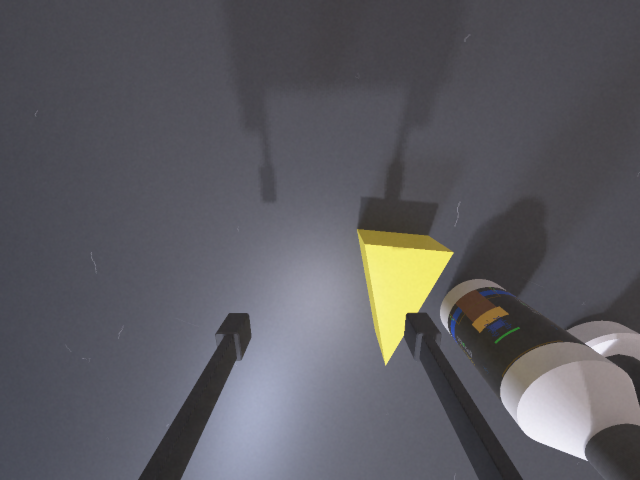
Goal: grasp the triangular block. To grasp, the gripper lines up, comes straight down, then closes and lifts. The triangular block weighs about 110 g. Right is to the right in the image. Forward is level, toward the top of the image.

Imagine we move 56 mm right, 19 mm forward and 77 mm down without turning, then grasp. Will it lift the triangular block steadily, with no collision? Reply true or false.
true

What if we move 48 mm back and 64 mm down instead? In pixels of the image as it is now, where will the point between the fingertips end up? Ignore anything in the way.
[326, 327]

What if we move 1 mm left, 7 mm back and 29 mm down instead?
[324, 306]

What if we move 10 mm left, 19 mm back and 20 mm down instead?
[310, 332]

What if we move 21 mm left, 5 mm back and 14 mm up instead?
[281, 353]

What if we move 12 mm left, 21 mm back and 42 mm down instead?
[308, 314]

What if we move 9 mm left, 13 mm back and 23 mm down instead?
[311, 320]

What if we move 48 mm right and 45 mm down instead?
[397, 285]
